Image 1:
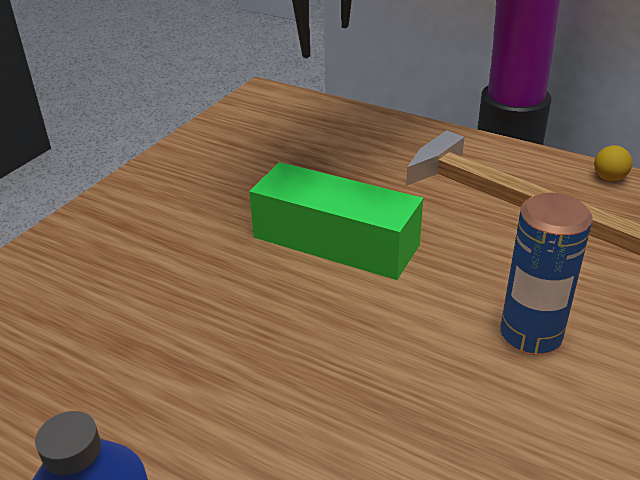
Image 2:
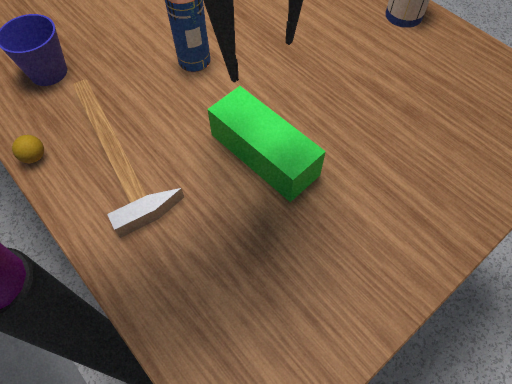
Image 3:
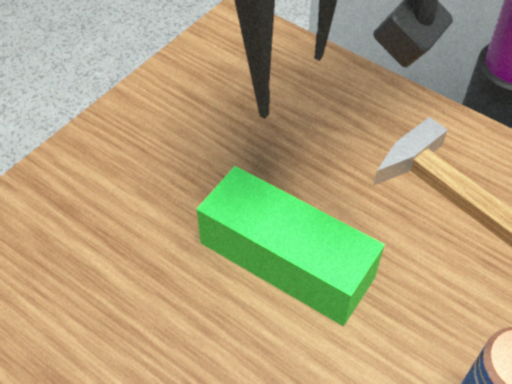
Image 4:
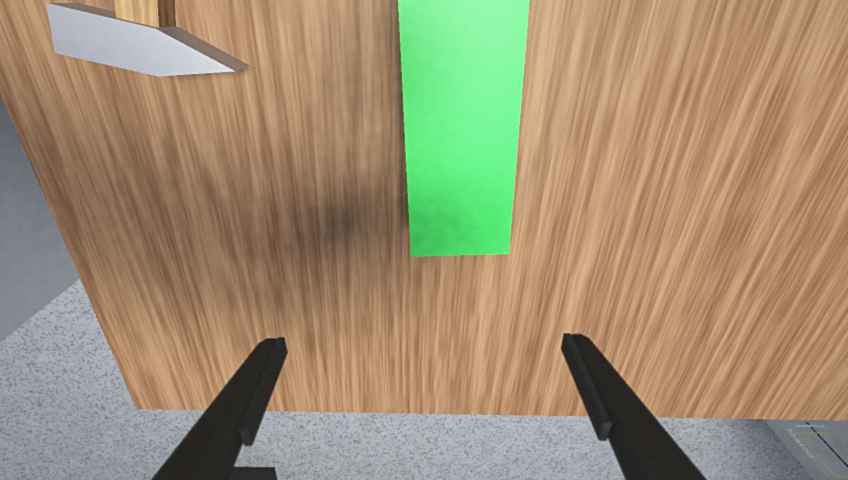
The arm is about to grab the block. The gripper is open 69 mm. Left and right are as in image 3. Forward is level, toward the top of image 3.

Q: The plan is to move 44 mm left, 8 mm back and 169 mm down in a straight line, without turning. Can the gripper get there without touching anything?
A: No
